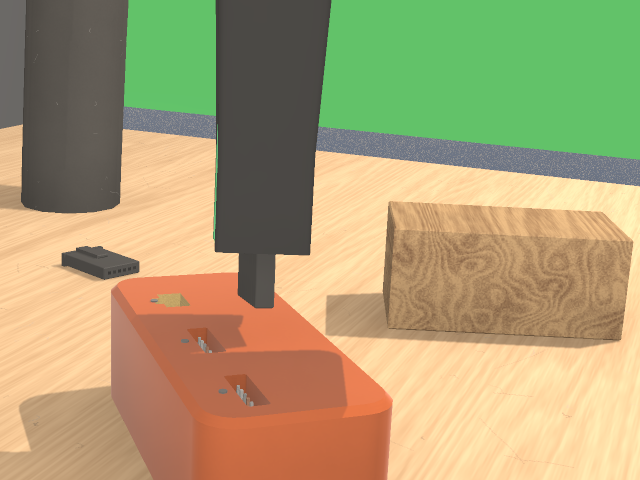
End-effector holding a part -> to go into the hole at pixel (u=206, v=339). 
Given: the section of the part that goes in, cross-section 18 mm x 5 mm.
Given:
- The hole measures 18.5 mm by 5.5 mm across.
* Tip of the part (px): (255, 301)
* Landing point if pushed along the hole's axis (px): (254, 331)
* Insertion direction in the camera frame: [-0.05, 0.97, 0.25]

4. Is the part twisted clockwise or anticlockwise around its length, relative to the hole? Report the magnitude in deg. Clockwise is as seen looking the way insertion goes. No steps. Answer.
Clockwise, 3°
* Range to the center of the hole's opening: 27.7 cm

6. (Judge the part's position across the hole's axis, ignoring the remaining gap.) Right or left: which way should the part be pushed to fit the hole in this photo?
It should be pushed to the left.

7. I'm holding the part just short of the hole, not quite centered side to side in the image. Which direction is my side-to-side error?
Rightward.

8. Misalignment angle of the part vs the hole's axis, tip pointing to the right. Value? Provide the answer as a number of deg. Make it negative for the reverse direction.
0

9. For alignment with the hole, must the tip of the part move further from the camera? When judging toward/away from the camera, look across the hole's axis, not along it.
No

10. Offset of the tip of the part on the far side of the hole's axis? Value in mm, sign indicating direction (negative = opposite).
+8

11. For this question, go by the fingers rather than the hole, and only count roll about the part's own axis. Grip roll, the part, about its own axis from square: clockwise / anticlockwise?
Anticlockwise
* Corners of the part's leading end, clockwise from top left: (237, 295), (255, 294), (274, 308), (255, 308)
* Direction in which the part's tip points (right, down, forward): [-0.04, 0.99, 0.14]
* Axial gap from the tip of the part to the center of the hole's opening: 8 mm

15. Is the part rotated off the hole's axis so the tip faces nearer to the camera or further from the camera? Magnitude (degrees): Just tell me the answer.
Nearer, 7°

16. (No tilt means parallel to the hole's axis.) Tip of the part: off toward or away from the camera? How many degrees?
Toward, 7°

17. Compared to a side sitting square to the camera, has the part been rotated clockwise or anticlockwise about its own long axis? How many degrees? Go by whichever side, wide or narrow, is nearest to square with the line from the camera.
Anticlockwise, 16°
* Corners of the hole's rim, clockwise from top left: (186, 329), (206, 327), (227, 351), (205, 353)
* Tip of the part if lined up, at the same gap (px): (206, 309)
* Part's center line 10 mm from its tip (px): (256, 263)
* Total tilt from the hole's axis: 7°
